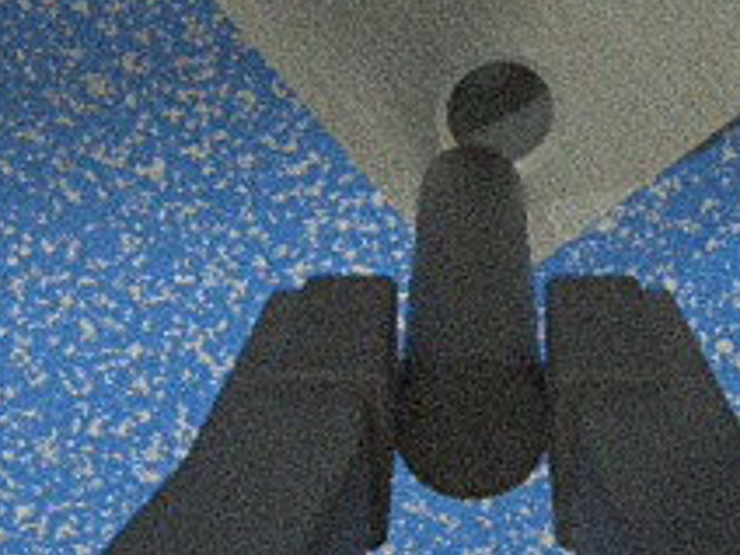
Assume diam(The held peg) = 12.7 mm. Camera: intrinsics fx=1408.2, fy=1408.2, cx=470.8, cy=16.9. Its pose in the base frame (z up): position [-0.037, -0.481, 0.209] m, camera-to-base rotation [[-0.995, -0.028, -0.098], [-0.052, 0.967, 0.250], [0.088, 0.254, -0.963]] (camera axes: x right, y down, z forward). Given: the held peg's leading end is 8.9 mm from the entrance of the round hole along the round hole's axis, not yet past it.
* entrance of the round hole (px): (501, 116)
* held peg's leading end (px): (471, 194)
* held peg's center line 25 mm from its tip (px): (471, 275)
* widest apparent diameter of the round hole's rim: 109 px
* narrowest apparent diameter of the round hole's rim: 102 px
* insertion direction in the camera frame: [-0.09, -0.25, 0.96]
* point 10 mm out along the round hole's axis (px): (510, 143)
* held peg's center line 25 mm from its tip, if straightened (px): (492, 285)
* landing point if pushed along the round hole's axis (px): (465, 168)

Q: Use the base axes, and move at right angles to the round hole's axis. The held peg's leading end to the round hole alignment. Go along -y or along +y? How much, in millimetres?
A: 7 mm -y

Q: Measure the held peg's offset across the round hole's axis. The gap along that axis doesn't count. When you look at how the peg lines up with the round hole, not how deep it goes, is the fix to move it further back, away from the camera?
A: No

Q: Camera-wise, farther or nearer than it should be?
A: Farther

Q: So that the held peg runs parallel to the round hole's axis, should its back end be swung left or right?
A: right

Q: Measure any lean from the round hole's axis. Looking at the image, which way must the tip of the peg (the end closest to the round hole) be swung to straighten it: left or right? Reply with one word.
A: left

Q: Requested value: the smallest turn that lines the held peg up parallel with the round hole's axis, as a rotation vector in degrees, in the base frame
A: [-2, -5, 0]

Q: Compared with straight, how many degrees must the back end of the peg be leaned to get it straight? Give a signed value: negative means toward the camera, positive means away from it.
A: +4°

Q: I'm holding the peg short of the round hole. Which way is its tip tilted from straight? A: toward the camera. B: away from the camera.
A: B
